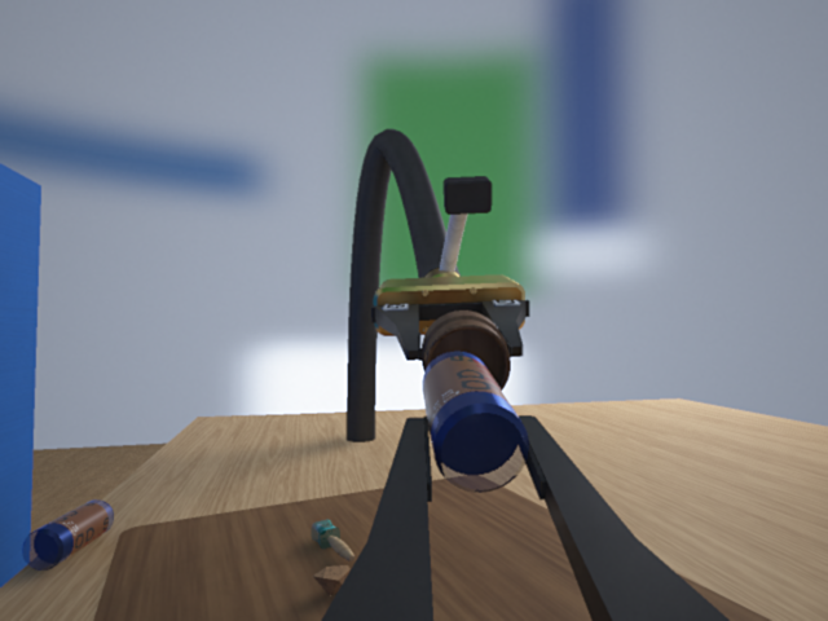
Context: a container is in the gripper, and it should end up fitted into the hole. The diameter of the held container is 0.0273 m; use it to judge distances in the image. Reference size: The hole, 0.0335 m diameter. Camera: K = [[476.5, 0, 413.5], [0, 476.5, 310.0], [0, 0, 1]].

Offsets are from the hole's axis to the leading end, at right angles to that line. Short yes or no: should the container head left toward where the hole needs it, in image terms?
No

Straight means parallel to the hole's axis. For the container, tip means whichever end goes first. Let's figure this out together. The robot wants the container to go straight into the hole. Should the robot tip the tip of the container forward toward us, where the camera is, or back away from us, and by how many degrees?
Back away from us, 2 degrees.

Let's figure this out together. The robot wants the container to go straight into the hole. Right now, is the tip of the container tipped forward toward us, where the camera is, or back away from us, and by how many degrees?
Forward toward us, 2 degrees.

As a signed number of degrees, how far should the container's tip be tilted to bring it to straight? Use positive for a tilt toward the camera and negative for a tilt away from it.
-2°

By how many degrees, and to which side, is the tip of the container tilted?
3° to the left
